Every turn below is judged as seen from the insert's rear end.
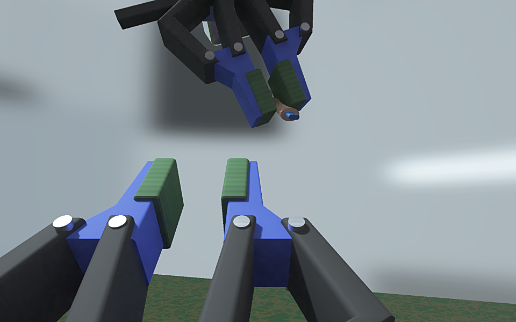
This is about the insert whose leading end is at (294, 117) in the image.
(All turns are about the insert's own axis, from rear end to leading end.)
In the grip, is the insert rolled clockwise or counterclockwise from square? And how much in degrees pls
Counterclockwise, 20°
